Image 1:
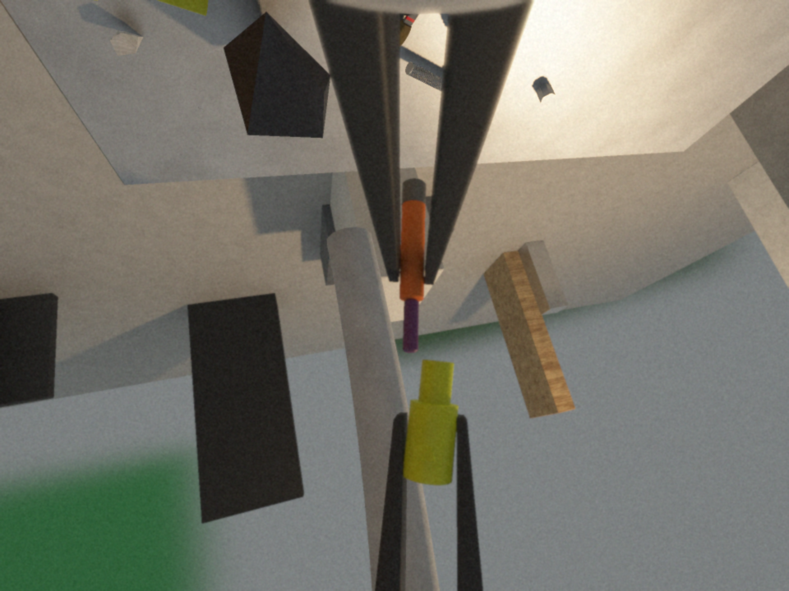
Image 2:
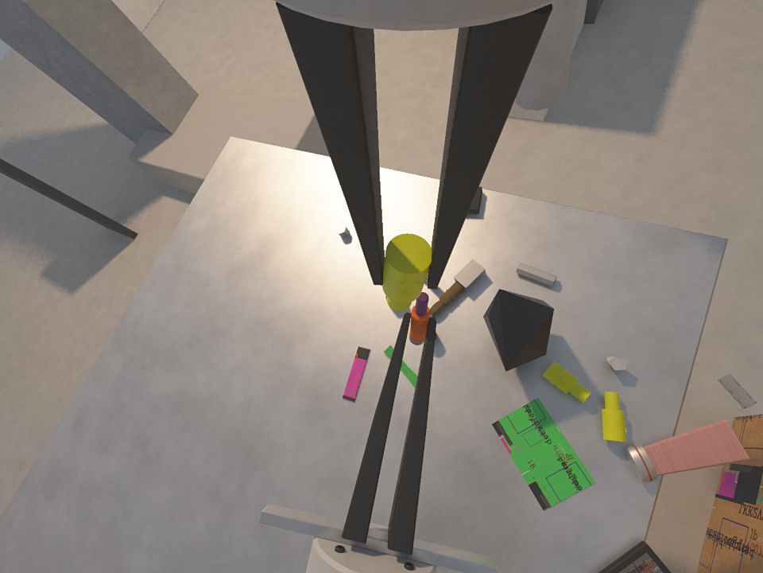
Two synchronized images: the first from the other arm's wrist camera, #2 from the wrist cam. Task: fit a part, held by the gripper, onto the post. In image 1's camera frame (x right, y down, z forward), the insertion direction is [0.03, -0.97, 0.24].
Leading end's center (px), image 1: (438, 360)
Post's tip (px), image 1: (410, 352)
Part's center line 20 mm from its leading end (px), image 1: (433, 414)
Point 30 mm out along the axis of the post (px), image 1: (408, 431)
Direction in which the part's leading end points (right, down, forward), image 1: [0.11, -0.98, 0.15]
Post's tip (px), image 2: (422, 297)
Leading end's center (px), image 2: (399, 299)
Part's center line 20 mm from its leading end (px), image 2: (403, 280)
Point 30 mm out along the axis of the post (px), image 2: (426, 271)
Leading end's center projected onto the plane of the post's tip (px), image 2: (399, 302)
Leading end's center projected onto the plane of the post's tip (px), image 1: (438, 351)
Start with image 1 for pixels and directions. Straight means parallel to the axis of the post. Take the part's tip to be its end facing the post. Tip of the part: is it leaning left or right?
Right.
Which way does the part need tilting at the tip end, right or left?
Left
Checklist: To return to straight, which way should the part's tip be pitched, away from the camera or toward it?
The tip should be pitched 5.0° away from the camera.
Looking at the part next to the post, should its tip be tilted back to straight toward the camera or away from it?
Its tip should be tilted back away from the camera.
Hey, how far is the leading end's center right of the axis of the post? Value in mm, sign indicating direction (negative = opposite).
10.9
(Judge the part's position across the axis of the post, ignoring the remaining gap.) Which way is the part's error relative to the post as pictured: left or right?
Right
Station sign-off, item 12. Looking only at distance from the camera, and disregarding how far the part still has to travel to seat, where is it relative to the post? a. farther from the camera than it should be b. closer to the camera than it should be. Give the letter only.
b
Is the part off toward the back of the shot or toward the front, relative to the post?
Toward the front
